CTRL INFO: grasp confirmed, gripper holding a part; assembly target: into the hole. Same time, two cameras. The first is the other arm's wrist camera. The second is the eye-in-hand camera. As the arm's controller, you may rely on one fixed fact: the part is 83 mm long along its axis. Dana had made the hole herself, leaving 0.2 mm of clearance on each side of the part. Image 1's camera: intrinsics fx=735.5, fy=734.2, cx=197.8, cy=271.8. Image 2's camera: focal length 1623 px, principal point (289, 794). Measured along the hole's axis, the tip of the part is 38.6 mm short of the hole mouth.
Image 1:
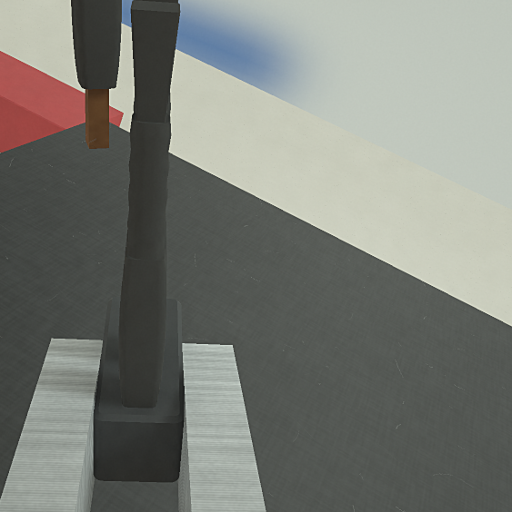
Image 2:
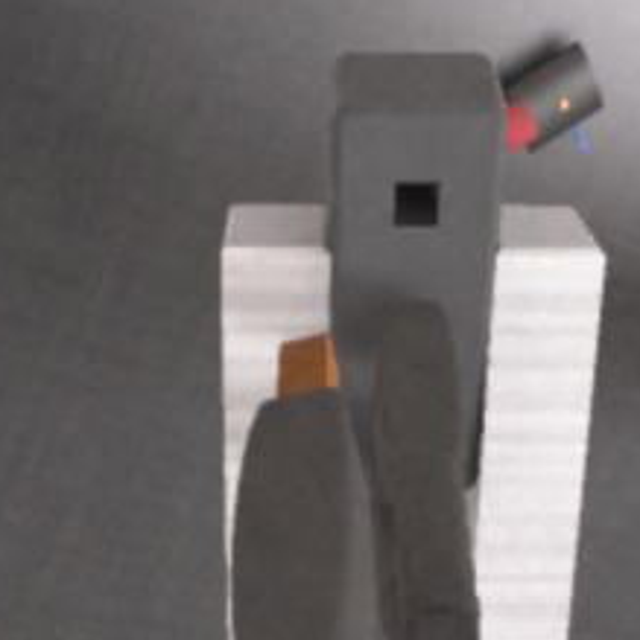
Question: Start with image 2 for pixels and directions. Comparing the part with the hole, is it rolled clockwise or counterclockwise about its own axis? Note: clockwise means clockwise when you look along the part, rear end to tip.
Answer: counterclockwise
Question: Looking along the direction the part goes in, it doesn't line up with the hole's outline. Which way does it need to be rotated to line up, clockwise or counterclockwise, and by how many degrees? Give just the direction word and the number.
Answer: clockwise 14
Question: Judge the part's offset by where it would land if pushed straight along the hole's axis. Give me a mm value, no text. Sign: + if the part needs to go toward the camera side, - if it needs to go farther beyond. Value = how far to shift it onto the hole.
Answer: -3.3
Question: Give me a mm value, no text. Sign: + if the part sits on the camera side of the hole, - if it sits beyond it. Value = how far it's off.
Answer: 3.3
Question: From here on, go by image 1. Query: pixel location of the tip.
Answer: (97, 145)
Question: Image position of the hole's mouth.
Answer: (143, 318)
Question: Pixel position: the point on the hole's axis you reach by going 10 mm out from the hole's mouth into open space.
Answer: (145, 279)
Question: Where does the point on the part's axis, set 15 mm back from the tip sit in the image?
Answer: (96, 68)
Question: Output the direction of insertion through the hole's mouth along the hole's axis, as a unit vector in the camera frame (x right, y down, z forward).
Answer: [-0.07, 0.86, 0.50]
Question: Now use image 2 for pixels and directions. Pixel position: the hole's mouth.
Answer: (416, 204)
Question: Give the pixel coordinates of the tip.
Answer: (309, 359)
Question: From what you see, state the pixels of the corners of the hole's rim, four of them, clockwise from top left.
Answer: (395, 182), (440, 182), (437, 226), (393, 226)
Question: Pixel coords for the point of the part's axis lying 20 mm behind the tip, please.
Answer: (306, 488)
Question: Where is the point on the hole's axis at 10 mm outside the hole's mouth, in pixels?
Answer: (421, 245)
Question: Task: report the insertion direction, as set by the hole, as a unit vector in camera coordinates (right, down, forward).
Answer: [0.01, -0.65, 0.76]
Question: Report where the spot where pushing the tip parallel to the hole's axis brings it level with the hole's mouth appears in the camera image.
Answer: (309, 180)
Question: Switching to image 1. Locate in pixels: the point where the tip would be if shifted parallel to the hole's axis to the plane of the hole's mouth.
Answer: (96, 310)
